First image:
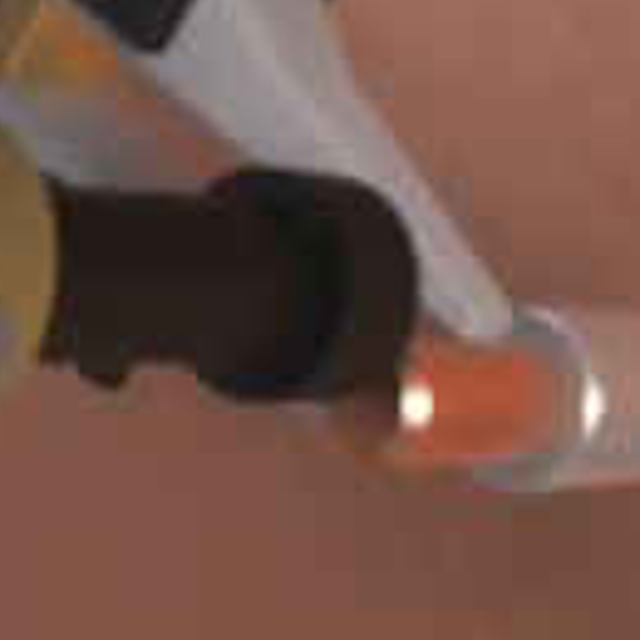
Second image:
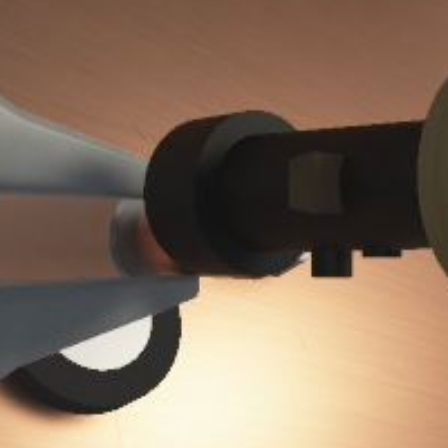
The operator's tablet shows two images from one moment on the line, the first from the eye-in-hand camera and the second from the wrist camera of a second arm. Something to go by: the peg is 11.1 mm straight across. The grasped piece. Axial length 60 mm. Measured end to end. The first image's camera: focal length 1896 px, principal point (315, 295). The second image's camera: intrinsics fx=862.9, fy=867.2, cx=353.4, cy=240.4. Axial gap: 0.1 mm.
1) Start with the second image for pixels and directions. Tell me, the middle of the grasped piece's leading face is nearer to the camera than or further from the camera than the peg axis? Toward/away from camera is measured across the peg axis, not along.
nearer

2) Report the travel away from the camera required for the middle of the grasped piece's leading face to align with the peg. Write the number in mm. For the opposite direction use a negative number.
8.6

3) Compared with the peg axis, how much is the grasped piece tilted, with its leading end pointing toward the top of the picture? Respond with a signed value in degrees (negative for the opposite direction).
0

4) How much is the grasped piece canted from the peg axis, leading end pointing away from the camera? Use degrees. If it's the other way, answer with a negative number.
0
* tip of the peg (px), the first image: (364, 400)
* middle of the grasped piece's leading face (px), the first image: (329, 288)
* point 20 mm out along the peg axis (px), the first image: (207, 403)
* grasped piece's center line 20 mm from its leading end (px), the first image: (171, 279)
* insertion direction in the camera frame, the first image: [0.62, 0.03, 0.79]
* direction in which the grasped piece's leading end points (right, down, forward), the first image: [0.62, 0.03, 0.79]
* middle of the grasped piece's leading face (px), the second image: (209, 196)
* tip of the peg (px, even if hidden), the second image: (262, 238)
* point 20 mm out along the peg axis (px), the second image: (372, 238)
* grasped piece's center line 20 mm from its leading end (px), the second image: (319, 190)
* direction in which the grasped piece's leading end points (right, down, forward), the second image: [-0.72, 0.00, 0.69]
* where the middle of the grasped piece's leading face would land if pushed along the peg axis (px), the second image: (208, 196)
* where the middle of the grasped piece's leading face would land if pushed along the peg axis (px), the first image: (331, 288)
